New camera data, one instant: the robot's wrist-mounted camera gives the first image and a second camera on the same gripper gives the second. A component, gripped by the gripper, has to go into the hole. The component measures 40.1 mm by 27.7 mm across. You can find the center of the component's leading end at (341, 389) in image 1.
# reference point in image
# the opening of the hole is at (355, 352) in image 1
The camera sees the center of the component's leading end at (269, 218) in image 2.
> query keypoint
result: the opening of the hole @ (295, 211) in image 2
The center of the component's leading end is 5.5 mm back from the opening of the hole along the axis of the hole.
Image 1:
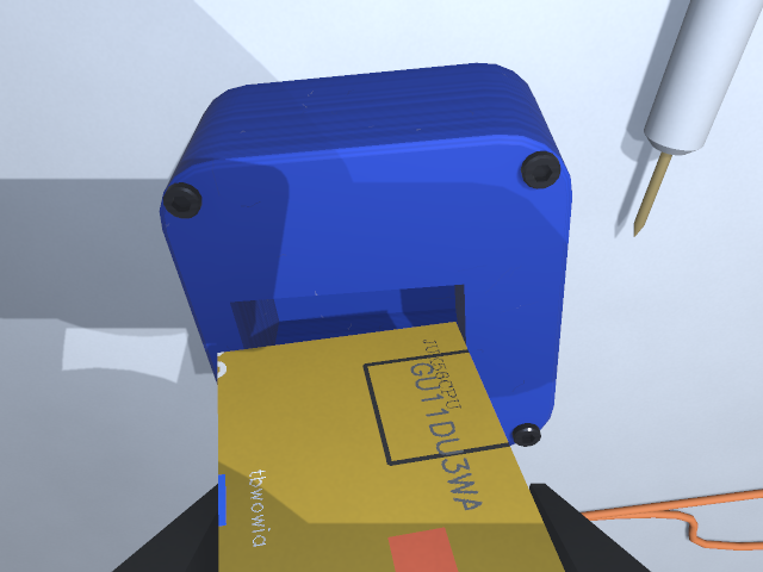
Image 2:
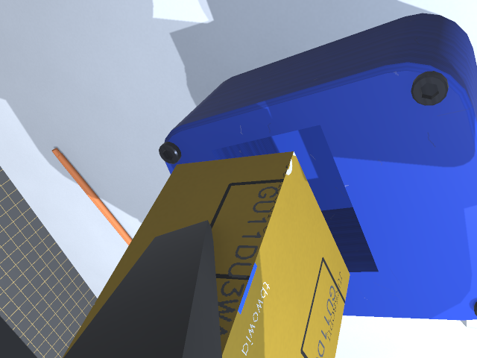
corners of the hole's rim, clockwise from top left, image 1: (229, 302), (464, 284), (467, 397), (262, 410)
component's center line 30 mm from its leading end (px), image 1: (372, 536)
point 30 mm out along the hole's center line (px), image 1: (349, 492)
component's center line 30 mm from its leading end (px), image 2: (224, 342)
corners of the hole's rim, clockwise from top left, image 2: (211, 150), (320, 124), (378, 271), (277, 273)
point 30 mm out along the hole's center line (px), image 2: (246, 311)
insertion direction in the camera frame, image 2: [0.40, -0.57, 0.72]
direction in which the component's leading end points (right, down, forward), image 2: [0.32, -0.71, 0.62]
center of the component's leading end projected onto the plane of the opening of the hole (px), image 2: (276, 203)
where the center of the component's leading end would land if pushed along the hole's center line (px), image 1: (343, 368)

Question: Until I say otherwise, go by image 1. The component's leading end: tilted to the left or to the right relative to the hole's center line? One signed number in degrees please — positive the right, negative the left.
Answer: -11

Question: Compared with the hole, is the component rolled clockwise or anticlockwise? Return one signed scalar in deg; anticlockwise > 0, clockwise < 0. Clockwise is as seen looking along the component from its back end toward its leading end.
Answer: -6

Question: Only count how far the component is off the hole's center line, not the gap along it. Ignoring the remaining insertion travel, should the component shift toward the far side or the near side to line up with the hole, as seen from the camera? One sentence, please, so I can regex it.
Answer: It should shift toward the near side.

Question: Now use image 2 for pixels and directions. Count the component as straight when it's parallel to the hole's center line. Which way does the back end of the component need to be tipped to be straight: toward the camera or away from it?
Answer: The back end needs to be tipped toward the camera.
